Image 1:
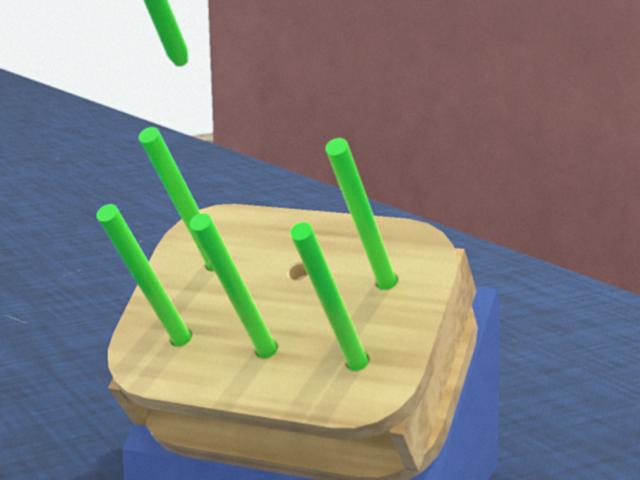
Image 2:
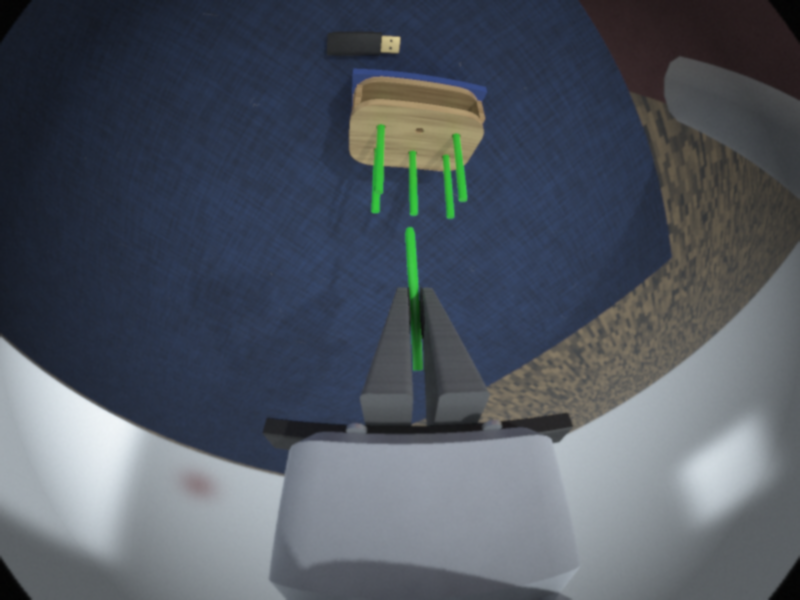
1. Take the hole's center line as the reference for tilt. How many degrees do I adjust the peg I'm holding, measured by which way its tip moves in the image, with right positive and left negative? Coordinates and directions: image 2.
3°

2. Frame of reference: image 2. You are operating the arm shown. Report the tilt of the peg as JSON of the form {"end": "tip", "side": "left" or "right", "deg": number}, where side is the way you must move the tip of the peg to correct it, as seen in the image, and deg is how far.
{"end": "tip", "side": "right", "deg": 3}

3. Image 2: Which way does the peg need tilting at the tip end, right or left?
Right

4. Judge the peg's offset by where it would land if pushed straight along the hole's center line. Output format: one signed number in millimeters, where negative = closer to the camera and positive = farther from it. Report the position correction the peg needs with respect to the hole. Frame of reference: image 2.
3.5

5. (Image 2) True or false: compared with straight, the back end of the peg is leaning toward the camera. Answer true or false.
false

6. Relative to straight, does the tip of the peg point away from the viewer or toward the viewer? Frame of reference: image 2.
toward

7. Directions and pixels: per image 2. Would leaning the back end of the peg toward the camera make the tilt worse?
No

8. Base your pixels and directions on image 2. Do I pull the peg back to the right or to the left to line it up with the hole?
right

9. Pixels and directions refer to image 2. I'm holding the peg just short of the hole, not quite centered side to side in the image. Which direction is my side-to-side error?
Leftward.
